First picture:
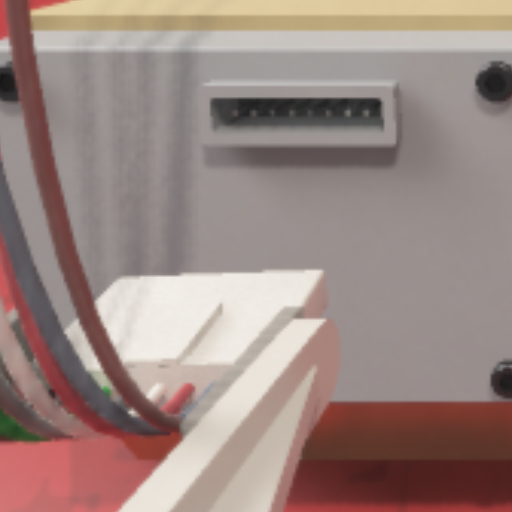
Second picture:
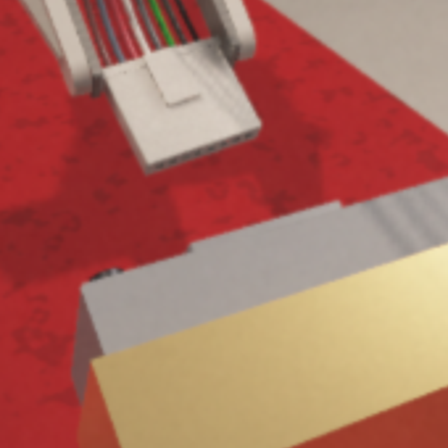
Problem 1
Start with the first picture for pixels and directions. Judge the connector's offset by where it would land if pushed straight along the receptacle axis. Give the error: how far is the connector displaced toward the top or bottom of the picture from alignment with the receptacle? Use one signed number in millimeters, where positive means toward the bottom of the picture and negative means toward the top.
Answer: +17.2 mm
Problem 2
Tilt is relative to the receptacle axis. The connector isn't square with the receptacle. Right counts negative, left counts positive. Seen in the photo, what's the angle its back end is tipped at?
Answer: -5°
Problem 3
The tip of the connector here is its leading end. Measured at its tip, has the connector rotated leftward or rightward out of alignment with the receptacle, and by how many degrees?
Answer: Leftward, 5°
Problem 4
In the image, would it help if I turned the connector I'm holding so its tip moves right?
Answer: Yes
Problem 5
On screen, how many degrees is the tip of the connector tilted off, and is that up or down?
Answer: 2°, up
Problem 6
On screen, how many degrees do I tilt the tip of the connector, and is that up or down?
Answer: 2°, down
